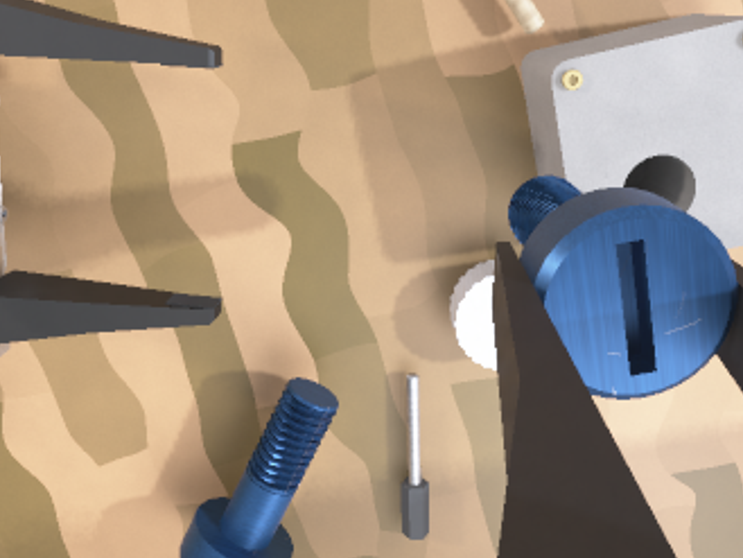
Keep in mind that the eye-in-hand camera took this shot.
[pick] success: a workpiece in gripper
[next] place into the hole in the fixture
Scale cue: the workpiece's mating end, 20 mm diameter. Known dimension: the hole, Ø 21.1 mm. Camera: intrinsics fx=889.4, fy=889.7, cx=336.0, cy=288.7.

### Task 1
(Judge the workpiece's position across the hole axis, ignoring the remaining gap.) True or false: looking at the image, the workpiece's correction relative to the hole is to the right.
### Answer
True
